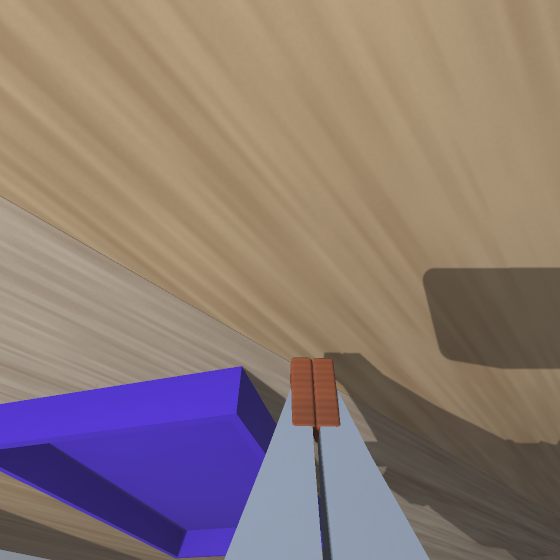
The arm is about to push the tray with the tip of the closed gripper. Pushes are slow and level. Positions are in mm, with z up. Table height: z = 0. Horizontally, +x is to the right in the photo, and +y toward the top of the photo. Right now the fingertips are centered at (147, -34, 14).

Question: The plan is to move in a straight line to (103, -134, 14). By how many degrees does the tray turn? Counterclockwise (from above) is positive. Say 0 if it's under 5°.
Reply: 15
